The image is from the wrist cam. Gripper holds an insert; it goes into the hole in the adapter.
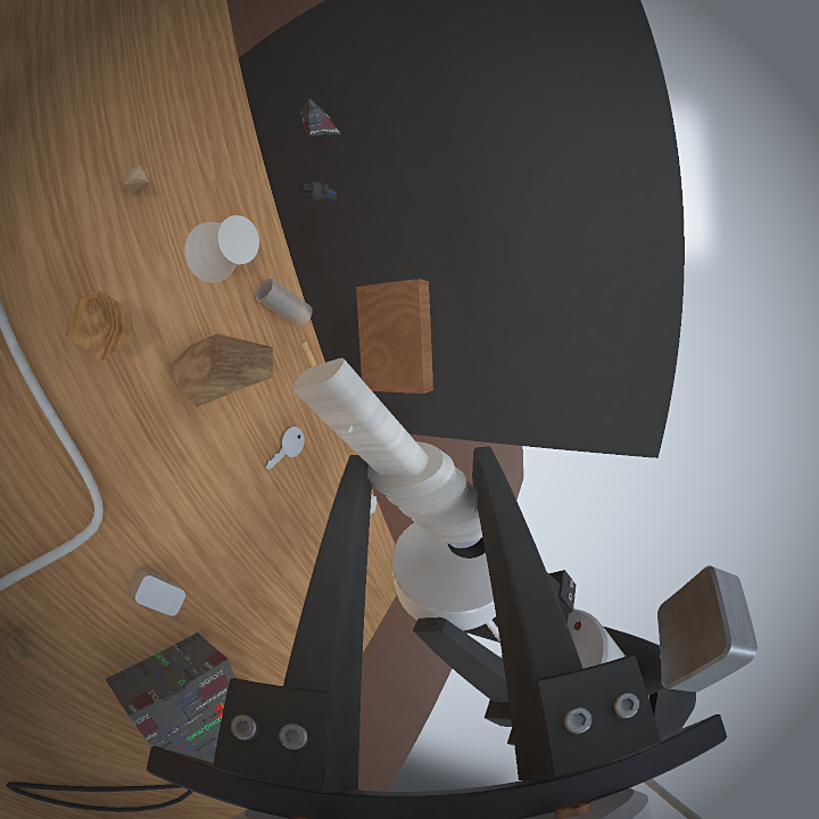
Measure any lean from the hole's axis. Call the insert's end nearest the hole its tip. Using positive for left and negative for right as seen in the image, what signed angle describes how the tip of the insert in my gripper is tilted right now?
-27°
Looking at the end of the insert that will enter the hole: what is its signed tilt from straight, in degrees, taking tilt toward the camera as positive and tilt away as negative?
-12°
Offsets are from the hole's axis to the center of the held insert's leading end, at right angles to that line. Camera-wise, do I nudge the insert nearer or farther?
farther
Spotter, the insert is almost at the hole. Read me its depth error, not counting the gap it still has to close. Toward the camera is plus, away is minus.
+4 mm
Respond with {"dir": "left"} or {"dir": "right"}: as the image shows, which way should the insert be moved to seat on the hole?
{"dir": "right"}
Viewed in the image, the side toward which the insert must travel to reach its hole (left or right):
Right
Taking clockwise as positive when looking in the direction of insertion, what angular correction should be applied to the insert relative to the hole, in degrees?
-8°
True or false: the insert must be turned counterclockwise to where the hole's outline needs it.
True
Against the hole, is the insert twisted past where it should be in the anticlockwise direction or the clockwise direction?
clockwise
